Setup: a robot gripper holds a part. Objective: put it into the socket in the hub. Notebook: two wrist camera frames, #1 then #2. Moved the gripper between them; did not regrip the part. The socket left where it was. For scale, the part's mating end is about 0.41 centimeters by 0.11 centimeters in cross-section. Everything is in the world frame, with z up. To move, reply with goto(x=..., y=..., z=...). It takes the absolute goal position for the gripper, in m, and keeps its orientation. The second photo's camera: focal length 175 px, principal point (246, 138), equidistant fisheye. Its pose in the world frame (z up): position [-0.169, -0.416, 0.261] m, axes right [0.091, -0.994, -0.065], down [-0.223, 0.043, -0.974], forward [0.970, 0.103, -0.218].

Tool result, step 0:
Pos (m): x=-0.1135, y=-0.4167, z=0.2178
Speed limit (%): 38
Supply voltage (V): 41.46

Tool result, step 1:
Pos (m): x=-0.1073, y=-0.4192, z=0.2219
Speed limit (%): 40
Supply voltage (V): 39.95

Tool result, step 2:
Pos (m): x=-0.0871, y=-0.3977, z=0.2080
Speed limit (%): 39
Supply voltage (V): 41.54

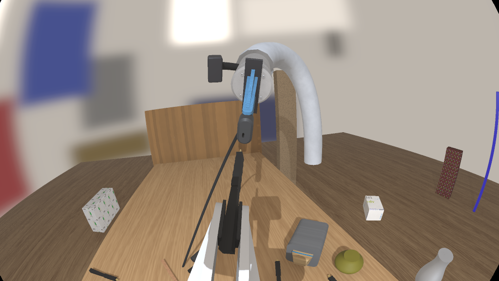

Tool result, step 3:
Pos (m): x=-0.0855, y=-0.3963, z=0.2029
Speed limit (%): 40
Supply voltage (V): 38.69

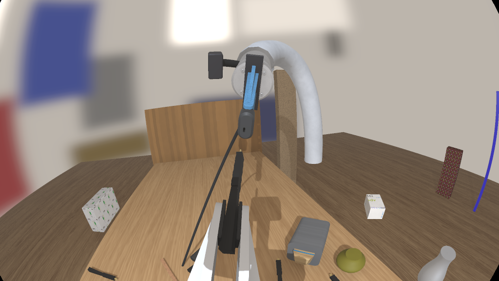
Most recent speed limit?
40%
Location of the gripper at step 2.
x=-0.0871, y=-0.3977, z=0.2080
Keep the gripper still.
goto(x=-0.0855, y=-0.3963, z=0.2029)
